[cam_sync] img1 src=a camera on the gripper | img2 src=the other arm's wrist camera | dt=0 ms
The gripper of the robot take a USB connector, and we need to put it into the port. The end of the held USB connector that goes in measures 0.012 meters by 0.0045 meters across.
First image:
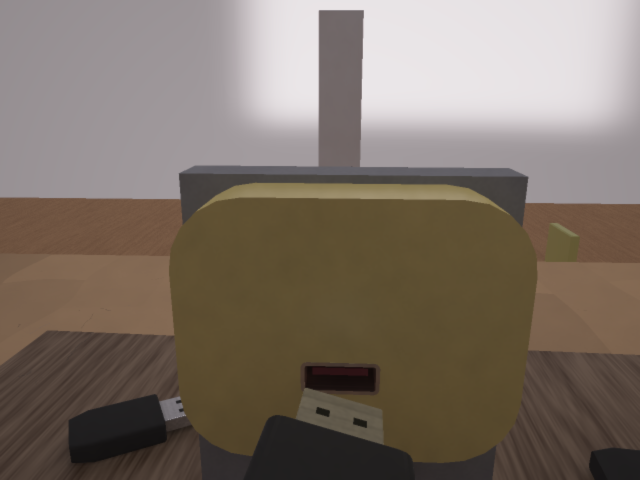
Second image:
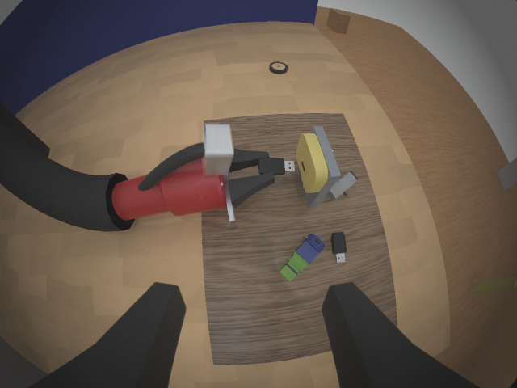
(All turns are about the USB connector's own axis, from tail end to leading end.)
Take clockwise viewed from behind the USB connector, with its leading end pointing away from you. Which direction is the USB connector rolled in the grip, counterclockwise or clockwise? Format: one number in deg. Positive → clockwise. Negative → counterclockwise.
14
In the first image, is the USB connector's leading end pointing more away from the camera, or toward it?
away
